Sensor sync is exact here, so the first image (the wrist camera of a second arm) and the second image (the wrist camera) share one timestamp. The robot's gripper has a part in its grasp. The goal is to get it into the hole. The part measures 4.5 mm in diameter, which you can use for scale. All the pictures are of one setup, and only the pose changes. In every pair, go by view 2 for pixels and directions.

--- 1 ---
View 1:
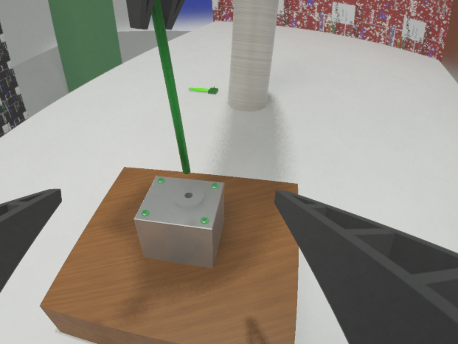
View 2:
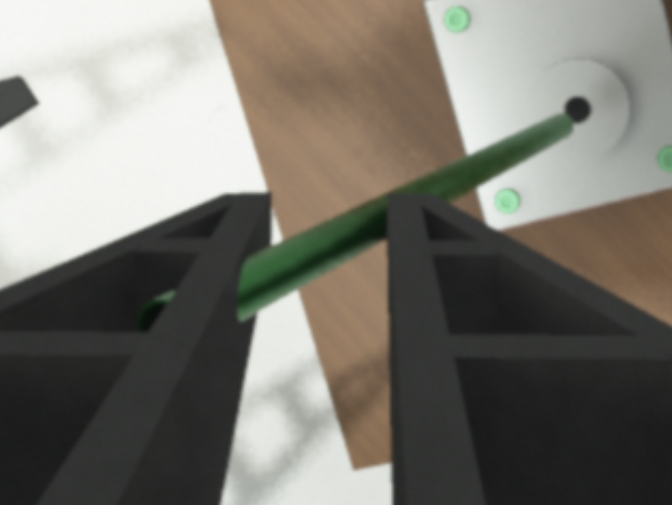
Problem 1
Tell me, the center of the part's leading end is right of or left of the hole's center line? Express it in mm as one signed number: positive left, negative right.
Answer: 1.9

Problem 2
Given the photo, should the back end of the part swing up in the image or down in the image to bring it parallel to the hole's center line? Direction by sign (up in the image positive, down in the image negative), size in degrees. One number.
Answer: 2

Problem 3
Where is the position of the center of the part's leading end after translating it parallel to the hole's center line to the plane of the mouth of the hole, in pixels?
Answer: (567, 116)

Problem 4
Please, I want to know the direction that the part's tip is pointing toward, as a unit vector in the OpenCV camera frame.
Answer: [0.37, -0.22, 0.90]

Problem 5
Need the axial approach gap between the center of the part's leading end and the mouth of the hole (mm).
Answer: 19.9

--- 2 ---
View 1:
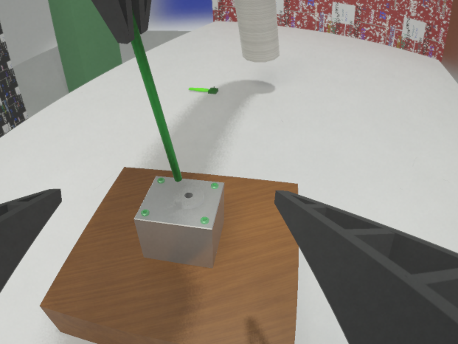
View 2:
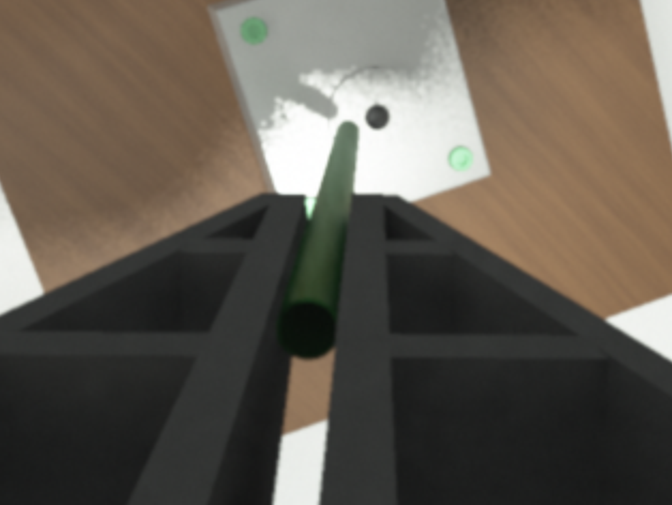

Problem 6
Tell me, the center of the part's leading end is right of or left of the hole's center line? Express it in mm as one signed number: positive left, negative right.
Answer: 9.1

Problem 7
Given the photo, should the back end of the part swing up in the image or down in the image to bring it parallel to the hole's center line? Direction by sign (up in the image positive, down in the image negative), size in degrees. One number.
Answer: -1

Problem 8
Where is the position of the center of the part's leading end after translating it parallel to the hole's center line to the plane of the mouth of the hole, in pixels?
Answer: (331, 119)

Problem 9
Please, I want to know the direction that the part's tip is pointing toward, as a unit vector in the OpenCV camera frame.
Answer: [-0.02, -0.21, 0.98]

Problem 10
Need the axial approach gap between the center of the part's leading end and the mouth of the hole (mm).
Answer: 19.2

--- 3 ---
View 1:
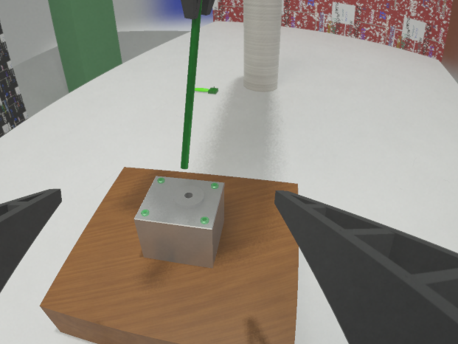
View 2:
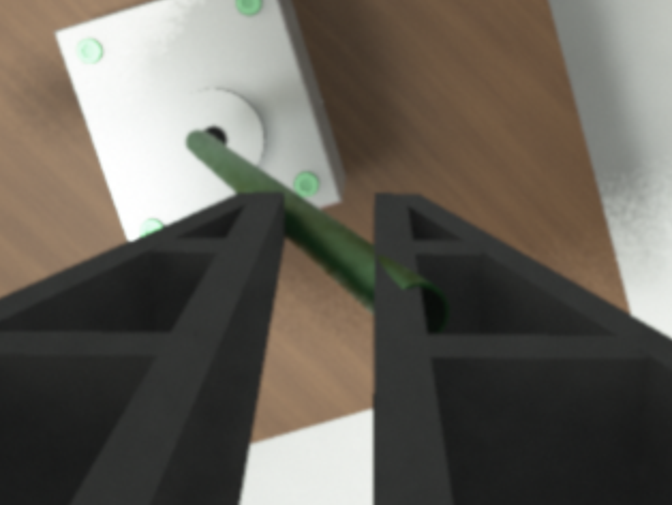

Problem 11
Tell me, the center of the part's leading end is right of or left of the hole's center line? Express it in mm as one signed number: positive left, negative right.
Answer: -0.1

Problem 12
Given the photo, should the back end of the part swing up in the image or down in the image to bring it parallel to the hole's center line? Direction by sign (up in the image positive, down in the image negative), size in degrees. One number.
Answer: 0

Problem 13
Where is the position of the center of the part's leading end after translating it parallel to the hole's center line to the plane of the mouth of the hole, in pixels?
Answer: (214, 131)

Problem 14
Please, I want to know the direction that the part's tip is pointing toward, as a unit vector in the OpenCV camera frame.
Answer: [-0.29, -0.19, 0.94]

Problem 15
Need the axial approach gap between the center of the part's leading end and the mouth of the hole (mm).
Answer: 20.3

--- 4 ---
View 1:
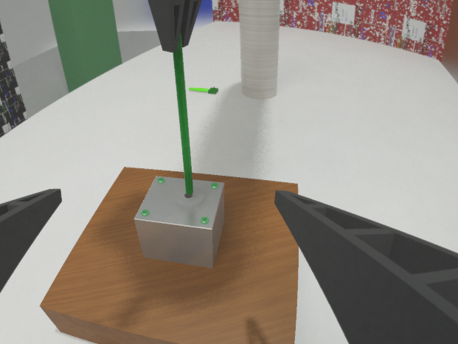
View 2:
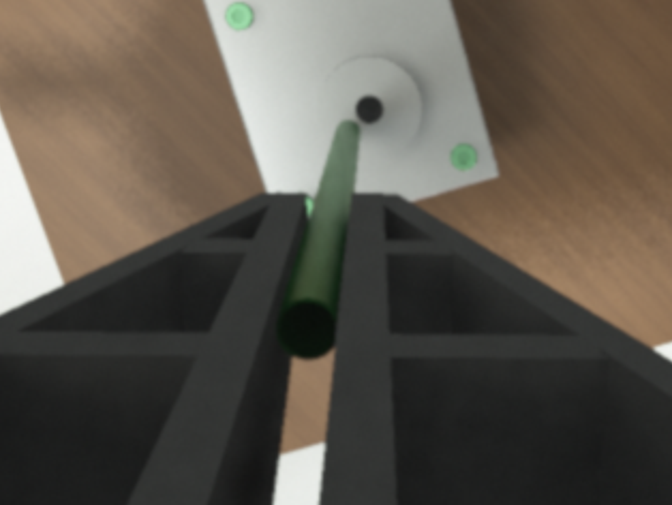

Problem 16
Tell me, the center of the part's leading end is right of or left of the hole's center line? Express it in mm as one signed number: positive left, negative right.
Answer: 3.8

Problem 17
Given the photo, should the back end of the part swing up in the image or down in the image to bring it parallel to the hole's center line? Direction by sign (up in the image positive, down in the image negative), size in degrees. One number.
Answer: 0

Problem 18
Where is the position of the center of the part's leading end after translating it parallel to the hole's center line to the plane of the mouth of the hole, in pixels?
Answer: (349, 128)

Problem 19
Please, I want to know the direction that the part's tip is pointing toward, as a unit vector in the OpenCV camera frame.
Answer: [-0.02, -0.21, 0.98]

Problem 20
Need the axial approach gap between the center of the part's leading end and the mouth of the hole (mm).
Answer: 6.8

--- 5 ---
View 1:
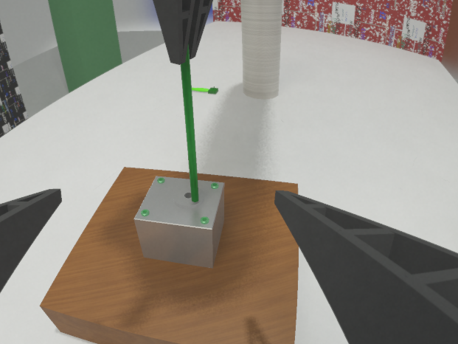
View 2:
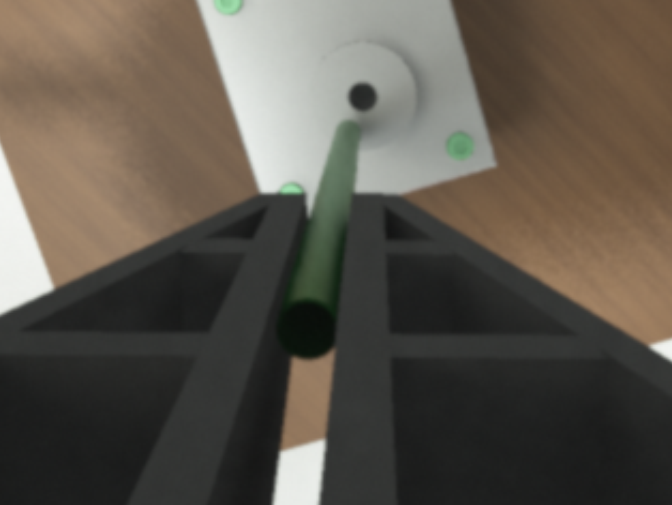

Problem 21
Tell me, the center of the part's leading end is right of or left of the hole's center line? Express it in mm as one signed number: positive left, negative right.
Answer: 2.6

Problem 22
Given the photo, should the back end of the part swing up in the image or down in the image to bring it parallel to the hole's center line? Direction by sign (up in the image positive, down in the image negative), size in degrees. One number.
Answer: 0

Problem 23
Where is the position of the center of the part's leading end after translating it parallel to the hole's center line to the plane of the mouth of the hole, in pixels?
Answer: (348, 131)

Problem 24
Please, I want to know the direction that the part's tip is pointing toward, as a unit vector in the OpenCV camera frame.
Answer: [-0.02, -0.21, 0.98]

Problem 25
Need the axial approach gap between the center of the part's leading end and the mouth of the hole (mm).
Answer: 0.8

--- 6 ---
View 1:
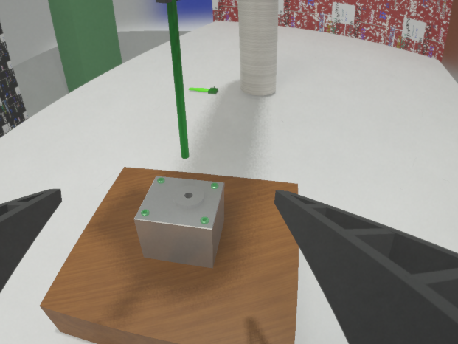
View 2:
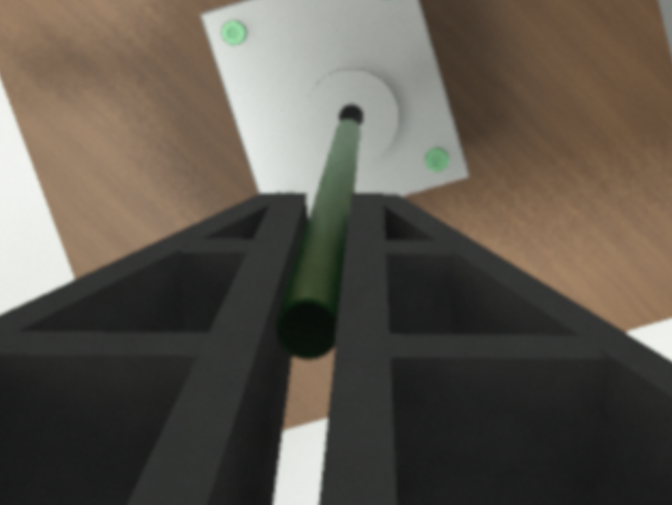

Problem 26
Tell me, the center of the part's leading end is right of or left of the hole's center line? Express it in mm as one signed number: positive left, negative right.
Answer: 0.0

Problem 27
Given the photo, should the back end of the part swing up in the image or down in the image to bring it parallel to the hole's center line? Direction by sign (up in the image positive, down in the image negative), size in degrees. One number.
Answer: 0

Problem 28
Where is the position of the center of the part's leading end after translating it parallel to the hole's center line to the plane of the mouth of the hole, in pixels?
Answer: (351, 116)

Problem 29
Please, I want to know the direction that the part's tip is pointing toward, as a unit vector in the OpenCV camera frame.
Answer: [-0.02, -0.21, 0.98]

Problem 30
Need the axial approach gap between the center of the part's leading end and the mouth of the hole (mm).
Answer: 28.6
